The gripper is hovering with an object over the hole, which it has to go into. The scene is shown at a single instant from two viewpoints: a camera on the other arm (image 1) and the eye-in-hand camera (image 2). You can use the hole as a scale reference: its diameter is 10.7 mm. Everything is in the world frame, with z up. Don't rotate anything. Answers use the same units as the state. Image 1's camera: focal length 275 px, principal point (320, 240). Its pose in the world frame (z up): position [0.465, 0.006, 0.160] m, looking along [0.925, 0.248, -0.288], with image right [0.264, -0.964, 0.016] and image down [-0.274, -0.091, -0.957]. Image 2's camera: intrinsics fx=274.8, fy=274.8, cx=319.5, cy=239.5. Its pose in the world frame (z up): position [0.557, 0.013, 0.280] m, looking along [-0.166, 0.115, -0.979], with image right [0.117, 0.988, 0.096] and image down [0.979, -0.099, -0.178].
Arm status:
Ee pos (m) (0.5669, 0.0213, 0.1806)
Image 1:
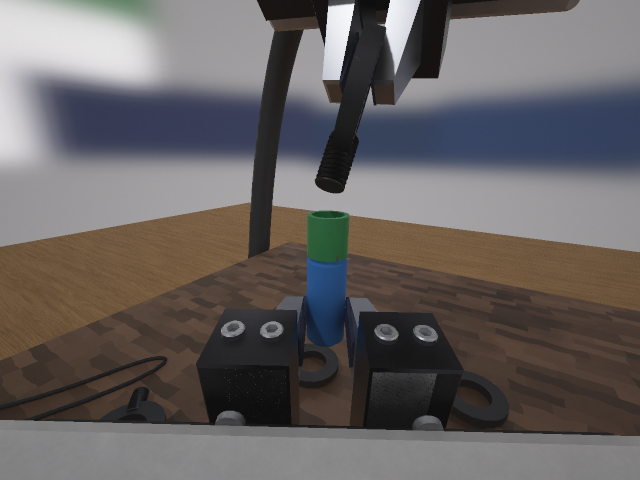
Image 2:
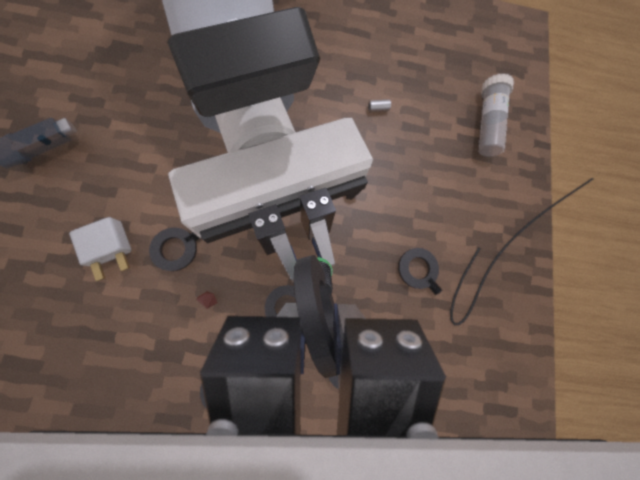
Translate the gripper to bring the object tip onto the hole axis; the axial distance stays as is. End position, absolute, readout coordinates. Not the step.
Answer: (0.5667, 0.0213, 0.1806)
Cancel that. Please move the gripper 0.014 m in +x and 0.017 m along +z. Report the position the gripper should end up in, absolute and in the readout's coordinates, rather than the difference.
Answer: (0.5809, 0.0213, 0.1976)
